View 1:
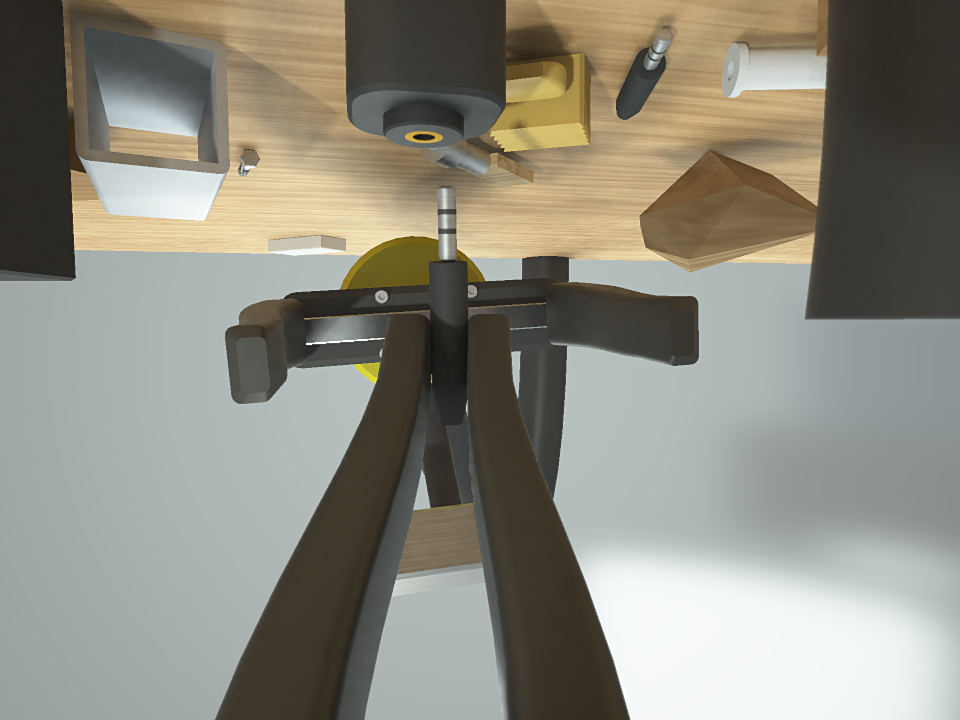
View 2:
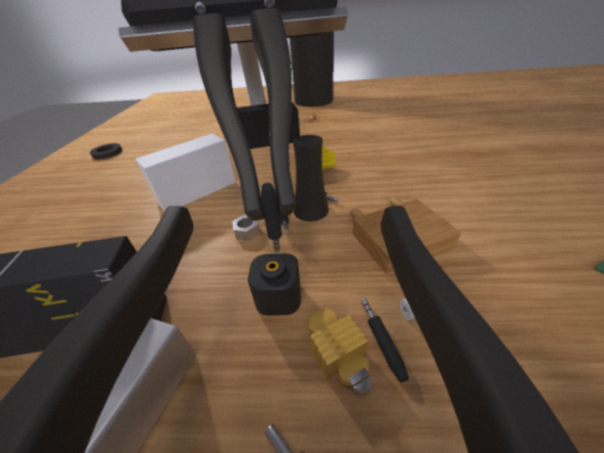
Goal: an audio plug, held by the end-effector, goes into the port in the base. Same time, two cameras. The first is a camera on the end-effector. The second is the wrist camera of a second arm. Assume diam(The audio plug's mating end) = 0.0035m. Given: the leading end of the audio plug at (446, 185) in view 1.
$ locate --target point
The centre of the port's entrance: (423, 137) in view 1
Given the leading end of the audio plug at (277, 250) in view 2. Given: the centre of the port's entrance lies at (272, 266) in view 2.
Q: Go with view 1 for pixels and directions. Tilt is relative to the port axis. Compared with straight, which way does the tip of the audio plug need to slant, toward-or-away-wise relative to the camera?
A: Away from the camera
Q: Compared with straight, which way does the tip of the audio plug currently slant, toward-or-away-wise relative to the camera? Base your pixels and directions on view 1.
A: Toward the camera
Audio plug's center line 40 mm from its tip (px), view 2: (268, 197)
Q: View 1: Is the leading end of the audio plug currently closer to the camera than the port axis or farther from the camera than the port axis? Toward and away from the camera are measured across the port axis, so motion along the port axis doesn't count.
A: Closer
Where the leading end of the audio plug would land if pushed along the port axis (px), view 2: (279, 262)
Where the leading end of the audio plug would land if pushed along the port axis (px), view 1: (445, 133)
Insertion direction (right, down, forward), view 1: [0.00, -1.00, -0.07]
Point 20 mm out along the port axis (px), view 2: (267, 240)
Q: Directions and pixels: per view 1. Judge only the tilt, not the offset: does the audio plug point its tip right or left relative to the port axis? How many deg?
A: Left, 1°
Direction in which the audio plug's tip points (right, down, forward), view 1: [-0.01, -0.97, -0.24]
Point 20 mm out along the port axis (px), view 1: (424, 244)
